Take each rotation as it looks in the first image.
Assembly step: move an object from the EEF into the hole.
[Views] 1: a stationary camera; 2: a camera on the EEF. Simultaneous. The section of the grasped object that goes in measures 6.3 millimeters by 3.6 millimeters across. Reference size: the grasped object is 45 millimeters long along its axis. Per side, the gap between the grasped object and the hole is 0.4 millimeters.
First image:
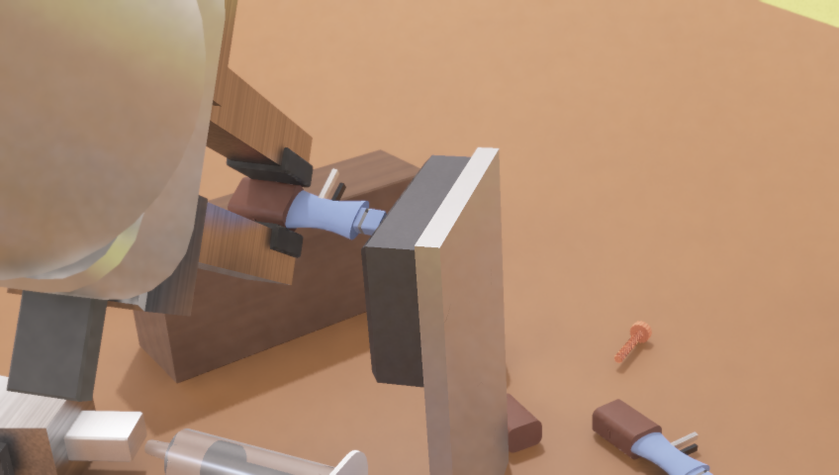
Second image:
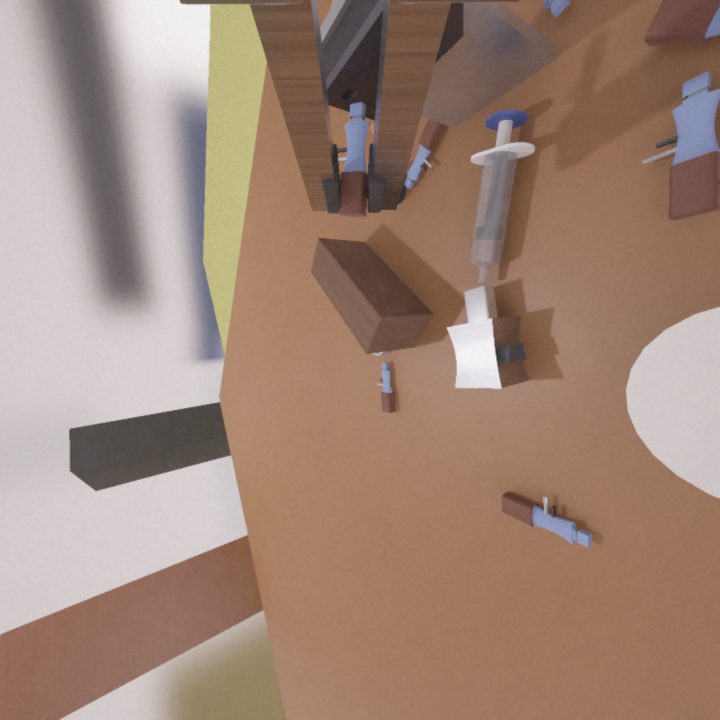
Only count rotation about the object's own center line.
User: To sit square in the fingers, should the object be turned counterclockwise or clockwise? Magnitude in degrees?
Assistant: 27° counterclockwise
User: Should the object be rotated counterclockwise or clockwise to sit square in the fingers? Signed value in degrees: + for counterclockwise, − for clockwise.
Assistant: 27
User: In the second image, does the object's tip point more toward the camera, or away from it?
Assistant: away
